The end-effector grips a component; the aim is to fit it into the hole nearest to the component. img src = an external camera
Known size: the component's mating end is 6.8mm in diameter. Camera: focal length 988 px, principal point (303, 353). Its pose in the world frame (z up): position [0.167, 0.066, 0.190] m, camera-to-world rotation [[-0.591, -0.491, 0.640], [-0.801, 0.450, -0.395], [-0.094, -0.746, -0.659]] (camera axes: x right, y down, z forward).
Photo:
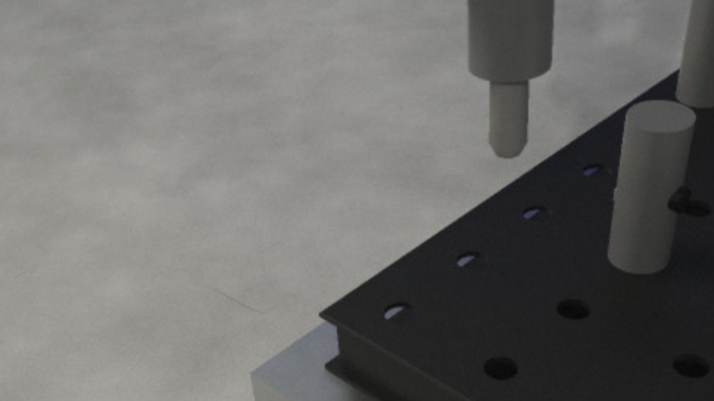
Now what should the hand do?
Tilt the component's back end 2° closer to the camera, pivoting on its tip. Shift the component 0.7 mm right and 3.1 mm closer to the camera. Then push it straight in.
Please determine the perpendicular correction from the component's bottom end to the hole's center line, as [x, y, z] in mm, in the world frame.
[-2.7, 1.8, 0.0]
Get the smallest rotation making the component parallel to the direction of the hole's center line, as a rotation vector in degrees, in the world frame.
[-1, -3, 0]
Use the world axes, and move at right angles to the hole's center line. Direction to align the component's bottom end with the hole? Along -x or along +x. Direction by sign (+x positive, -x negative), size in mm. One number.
-2.7
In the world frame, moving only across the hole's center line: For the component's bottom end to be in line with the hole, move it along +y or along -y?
+y
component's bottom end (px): (507, 152)
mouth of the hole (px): (501, 368)
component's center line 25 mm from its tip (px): (510, 16)
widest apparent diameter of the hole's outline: 35 px
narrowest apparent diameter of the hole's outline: 23 px
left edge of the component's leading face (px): (495, 152)
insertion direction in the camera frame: [0.09, 0.75, 0.66]
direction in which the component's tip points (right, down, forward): [0.11, 0.77, 0.62]
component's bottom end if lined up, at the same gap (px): (511, 161)
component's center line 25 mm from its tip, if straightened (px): (514, 19)
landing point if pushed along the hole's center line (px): (498, 358)
